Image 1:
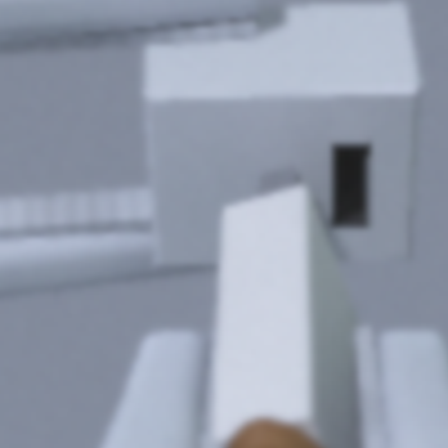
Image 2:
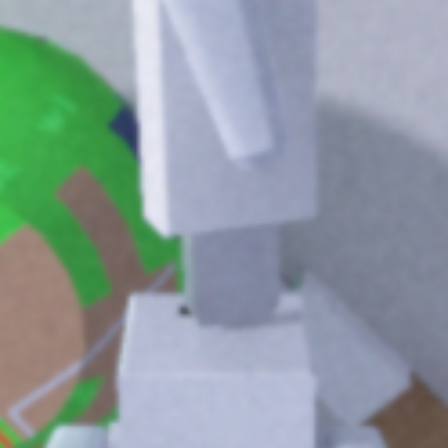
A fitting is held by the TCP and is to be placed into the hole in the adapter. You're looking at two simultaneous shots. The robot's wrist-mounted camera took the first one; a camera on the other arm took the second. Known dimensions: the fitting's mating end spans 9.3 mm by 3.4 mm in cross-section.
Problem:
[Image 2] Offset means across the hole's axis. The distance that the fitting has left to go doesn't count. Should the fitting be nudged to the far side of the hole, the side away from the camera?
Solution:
Yes

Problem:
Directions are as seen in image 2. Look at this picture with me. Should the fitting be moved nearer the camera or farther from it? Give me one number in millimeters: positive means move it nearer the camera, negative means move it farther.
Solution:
-5.4 mm

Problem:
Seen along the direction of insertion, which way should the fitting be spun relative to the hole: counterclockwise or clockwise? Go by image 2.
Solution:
It should be spun clockwise.

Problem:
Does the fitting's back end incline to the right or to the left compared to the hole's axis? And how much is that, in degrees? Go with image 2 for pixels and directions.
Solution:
1° left

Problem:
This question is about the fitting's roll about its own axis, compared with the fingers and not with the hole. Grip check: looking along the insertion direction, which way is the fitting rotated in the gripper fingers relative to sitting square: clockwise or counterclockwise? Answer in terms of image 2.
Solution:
Counterclockwise

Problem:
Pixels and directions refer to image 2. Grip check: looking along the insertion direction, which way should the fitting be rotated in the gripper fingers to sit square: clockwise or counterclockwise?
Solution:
Clockwise
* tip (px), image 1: (292, 202)
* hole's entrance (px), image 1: (350, 186)
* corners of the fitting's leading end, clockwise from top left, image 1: (265, 173), (294, 165), (319, 230), (291, 238)
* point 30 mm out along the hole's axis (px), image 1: (372, 391)
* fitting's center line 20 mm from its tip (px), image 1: (293, 329)
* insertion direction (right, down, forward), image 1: [-0.01, -0.64, 0.77]
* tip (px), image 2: (232, 318)
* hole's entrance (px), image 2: (223, 310)
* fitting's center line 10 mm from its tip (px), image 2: (230, 226)
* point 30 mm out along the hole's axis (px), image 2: (223, 24)
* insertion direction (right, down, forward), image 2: [0.00, 0.91, 0.42]
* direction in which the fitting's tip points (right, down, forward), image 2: [0.03, 0.89, 0.45]
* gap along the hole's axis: 1.0 mm
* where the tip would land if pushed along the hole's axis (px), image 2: (232, 327)
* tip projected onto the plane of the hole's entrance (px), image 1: (292, 196)
